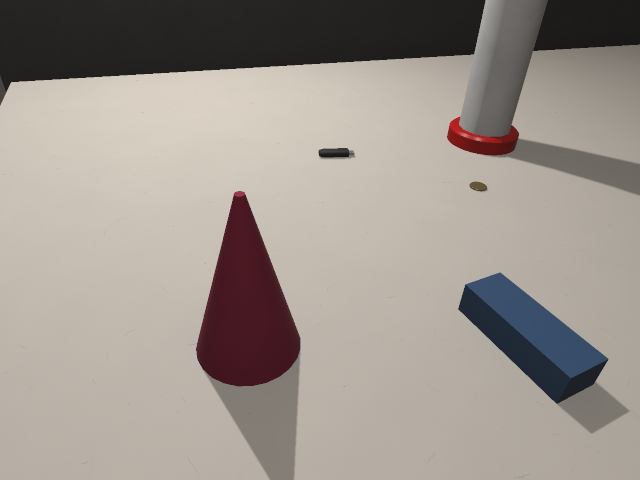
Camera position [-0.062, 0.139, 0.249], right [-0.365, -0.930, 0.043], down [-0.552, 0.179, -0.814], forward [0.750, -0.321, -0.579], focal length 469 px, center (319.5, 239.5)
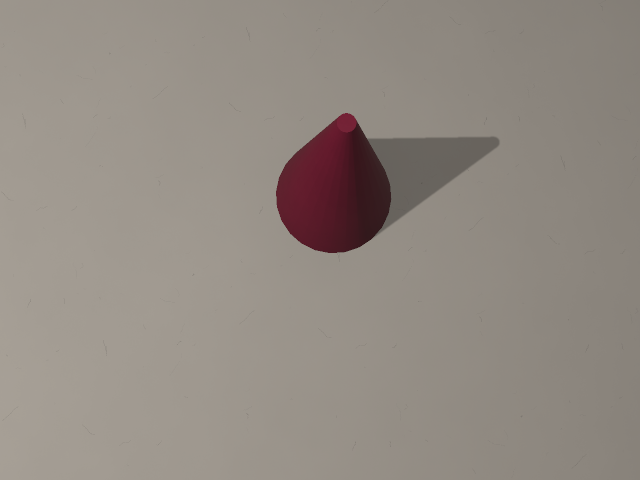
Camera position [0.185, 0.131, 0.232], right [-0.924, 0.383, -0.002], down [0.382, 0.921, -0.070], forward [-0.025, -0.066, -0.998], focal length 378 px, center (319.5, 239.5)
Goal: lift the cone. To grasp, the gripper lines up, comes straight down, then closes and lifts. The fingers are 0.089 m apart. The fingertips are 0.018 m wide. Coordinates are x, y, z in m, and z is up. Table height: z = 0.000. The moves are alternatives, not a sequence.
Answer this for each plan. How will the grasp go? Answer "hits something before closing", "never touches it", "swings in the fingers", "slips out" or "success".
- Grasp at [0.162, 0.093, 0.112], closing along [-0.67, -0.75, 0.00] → success
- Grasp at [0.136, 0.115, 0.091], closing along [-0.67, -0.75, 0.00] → never touches it
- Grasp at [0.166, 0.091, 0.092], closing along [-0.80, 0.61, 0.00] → success
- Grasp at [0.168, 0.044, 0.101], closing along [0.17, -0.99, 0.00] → hits something before closing
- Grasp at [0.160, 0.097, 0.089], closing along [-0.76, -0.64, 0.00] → success
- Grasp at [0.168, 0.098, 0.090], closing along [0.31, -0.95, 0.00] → success
